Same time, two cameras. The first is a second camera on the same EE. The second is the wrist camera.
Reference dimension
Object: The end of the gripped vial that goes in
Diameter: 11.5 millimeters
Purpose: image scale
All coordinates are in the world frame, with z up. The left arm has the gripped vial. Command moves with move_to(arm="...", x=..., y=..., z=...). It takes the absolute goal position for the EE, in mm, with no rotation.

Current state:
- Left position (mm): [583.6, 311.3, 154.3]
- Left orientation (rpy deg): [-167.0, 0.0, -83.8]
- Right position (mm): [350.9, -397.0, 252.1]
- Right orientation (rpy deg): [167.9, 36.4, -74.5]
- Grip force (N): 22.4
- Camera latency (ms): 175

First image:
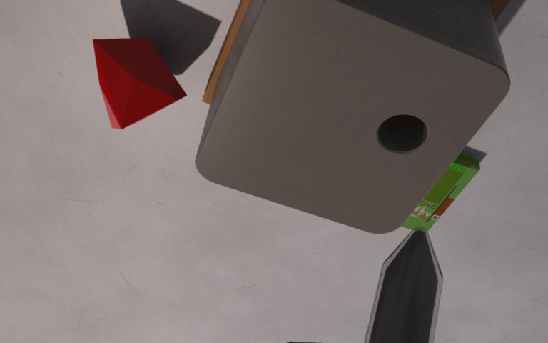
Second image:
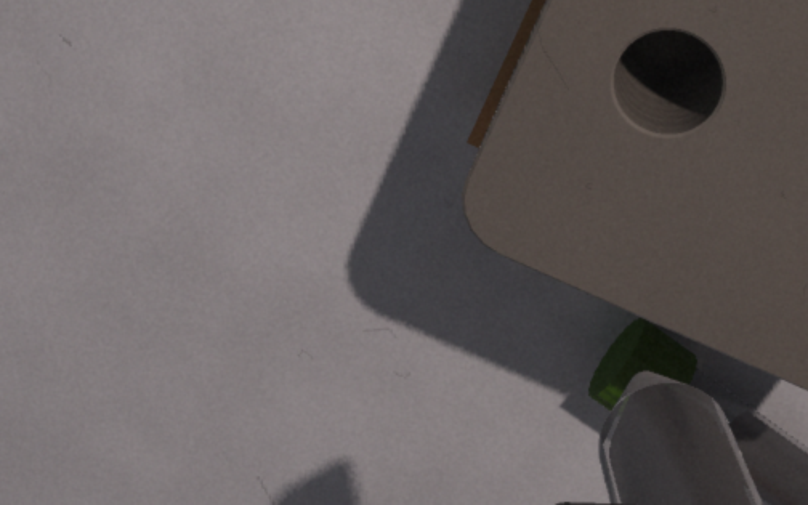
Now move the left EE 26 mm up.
move_to(arm="left", x=583.6, y=311.3, z=180.3)
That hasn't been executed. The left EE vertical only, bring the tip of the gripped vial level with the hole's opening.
move_to(arm="left", x=583.6, y=311.3, z=109.8)
